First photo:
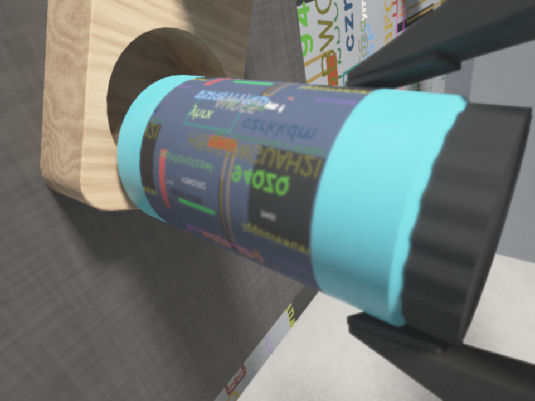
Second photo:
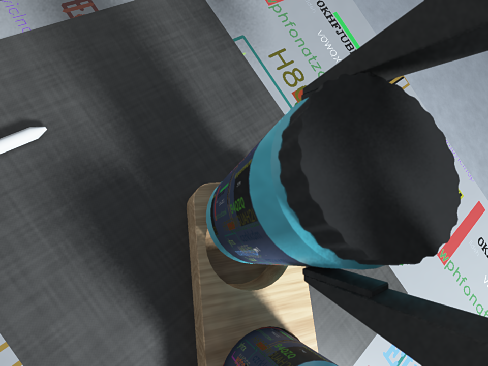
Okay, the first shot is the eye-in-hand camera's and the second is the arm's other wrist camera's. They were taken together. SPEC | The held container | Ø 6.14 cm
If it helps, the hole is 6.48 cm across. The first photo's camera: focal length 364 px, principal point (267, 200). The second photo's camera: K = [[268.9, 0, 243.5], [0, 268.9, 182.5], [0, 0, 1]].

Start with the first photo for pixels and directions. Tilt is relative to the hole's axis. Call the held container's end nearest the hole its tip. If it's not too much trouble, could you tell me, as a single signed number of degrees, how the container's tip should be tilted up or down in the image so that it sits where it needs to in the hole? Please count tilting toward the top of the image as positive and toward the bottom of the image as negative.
-2°
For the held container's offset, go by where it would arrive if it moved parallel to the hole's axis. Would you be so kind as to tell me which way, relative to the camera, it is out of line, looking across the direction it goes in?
Away from the camera
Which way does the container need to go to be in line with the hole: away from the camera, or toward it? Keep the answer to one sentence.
It needs to go toward the camera.
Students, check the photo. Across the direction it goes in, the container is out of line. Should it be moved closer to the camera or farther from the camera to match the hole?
Closer
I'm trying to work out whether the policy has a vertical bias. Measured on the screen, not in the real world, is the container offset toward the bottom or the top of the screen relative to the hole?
Bottom
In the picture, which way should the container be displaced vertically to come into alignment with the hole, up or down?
Up
